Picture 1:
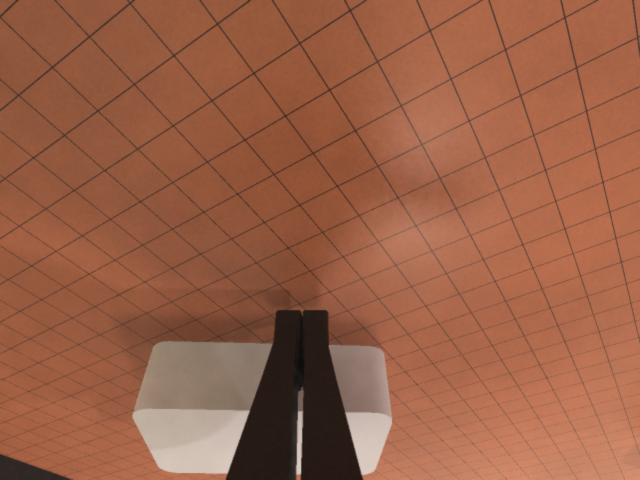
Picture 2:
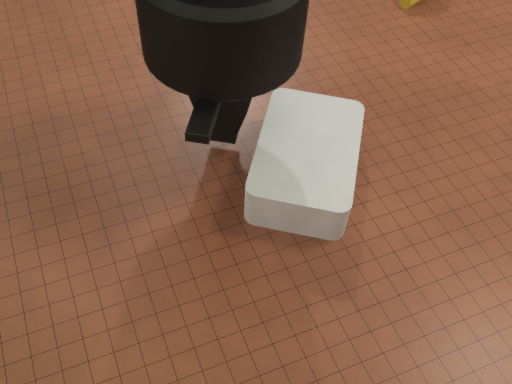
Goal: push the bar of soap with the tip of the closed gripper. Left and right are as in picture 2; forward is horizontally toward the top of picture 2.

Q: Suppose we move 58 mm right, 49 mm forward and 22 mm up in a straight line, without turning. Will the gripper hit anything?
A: Yes
